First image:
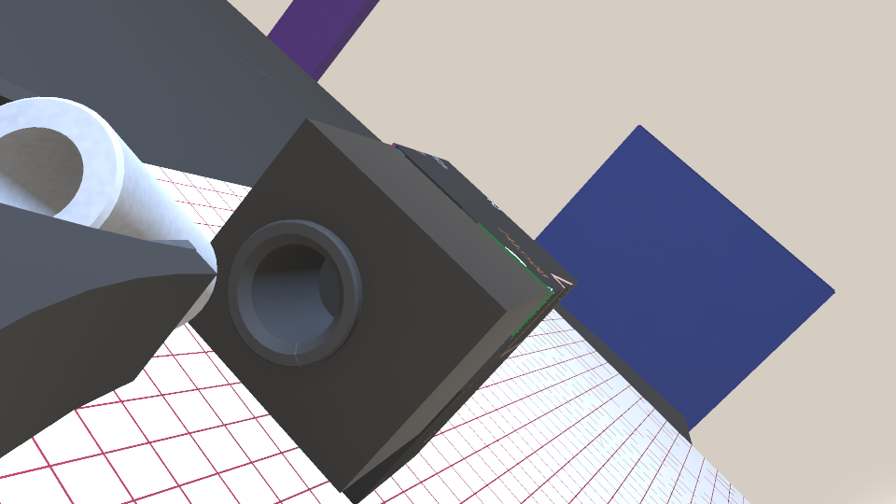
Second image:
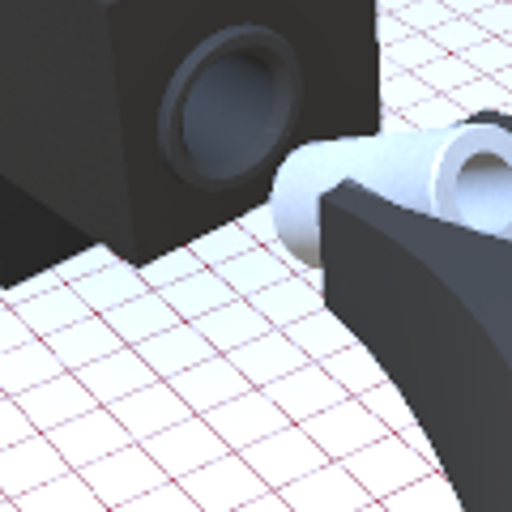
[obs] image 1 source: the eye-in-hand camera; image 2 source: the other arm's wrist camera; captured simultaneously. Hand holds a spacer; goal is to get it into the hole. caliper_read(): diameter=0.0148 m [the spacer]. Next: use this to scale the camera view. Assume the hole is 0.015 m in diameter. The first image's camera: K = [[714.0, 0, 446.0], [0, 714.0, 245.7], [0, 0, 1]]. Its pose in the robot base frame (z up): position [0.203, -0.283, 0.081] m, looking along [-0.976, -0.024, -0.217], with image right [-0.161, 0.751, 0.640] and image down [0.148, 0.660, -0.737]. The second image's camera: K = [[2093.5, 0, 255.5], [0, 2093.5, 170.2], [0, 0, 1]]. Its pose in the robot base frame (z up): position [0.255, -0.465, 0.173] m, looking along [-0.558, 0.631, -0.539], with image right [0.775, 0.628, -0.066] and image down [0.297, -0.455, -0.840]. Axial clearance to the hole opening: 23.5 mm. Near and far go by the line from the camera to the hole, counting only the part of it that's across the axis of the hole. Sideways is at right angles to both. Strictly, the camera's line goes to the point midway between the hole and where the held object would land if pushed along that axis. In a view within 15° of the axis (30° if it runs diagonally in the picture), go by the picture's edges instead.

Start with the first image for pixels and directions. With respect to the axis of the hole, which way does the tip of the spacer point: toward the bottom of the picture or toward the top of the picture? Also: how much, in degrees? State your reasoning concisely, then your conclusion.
Tip at (154, 274)
20 mm back along its center line: (80, 216)
If it were straight, that would be at (3, 284)
The difference has a component of 60.0 px toward the top of the picture
At about 10.76 px/mm, that's 60.0 / 10.76 = 5.6 mm
Its rear end leans asin(5.6 / 20) = 16° that way, so its tip points toward the bottom of the picture
=> 16° down
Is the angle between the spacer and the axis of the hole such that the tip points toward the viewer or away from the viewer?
Away
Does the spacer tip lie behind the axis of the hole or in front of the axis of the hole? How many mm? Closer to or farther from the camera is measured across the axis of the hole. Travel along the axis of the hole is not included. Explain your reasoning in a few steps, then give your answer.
The first image: tip at (154, 274), hole at (289, 294)
The second image: tip at (323, 205), hole at (237, 112)
Let g be the gap along the axis, d the offset away from the first image's camera, and s the offset downward in the first image
s ≈ -4.5 mm
In the first image it looks 15.2 mm out along the axis: 0.51 g + 0.86 d + 0.03 s = 15.2
In the second image it looks 14.1 mm out along the axis: 0.72 g + 0.05 d + 0.69 s = 14.1
Solving: g = 23.6 mm, d = 3.8 mm
=> 3.8 mm behind
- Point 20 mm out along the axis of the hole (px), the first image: (204, 306)
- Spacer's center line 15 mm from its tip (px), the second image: (402, 199)
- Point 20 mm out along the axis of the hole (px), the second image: (342, 174)
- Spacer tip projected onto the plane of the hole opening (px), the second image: (199, 130)
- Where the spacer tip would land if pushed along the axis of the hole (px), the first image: (263, 266)
